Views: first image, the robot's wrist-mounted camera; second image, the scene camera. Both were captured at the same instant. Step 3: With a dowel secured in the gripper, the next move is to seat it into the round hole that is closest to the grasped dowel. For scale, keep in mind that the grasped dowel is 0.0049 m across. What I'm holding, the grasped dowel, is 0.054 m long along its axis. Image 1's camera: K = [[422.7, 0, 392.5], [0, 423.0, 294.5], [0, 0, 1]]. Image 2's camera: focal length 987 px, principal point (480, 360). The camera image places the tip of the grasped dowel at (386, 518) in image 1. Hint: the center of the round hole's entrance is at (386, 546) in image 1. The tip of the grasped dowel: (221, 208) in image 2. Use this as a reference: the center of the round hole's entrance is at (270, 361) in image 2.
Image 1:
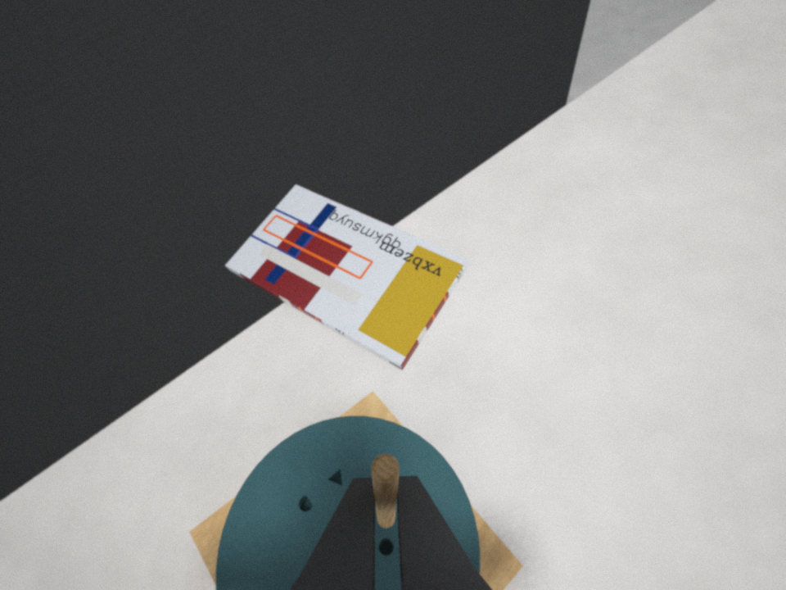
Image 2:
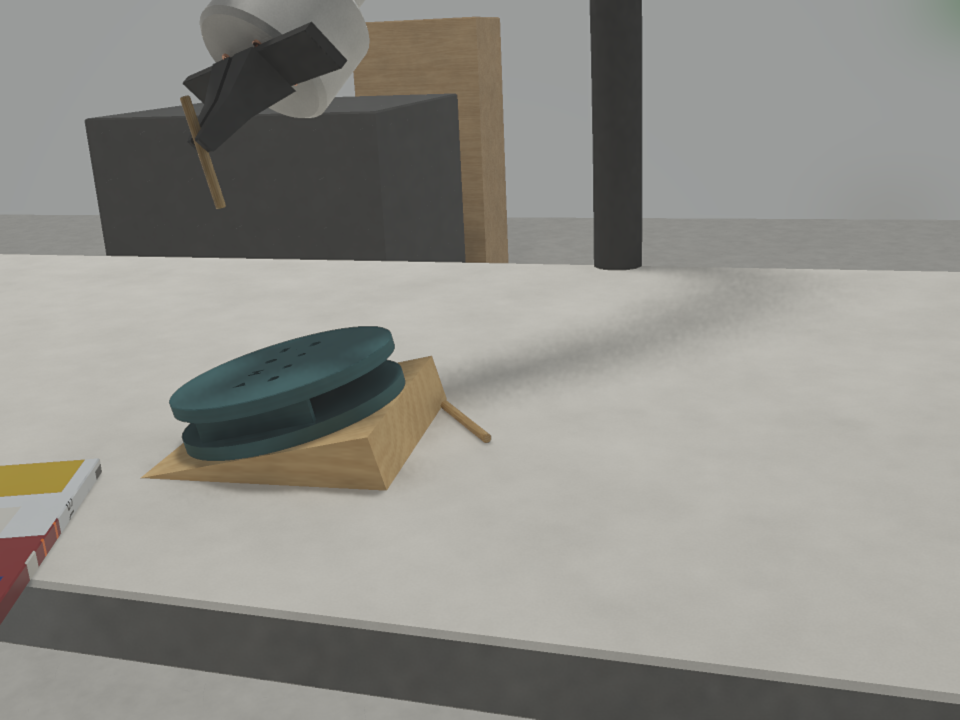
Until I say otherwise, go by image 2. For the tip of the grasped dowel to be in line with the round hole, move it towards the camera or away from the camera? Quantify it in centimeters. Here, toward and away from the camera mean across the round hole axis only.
0.03 cm towards
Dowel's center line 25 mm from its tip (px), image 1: (385, 500)
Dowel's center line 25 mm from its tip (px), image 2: (204, 156)
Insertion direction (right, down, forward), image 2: [0.25, 0.93, 0.26]
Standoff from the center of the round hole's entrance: 7.87 cm
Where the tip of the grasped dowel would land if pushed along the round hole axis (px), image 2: (272, 360)
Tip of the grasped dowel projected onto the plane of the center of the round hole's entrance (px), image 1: (386, 548)
